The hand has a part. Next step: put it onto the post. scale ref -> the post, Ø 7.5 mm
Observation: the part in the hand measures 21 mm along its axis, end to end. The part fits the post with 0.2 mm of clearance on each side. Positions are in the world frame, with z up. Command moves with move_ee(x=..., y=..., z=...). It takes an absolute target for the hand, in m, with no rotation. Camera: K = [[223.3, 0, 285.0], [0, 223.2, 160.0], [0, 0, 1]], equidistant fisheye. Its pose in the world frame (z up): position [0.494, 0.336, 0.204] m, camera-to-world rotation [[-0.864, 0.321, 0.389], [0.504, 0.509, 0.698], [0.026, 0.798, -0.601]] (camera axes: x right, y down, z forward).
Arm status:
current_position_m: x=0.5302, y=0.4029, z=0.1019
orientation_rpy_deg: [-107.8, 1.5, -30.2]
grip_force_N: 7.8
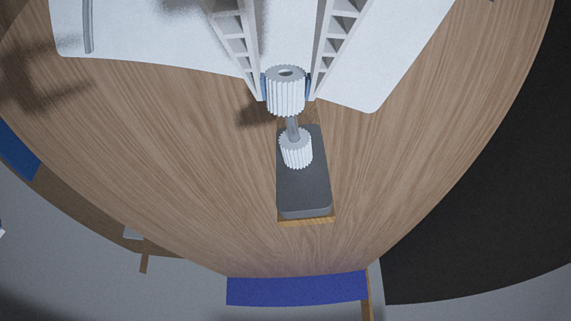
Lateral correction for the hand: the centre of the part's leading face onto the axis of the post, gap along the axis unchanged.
move_ee(x=0.5287, y=0.4035, z=0.1014)
